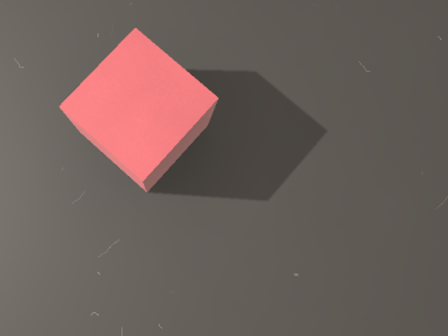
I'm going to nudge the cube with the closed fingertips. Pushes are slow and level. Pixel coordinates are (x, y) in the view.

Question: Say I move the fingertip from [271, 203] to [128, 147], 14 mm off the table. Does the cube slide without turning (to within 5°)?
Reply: No.

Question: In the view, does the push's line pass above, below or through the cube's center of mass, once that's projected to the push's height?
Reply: Below it

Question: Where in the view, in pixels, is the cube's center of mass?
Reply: [141, 117]

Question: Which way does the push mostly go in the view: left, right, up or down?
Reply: left
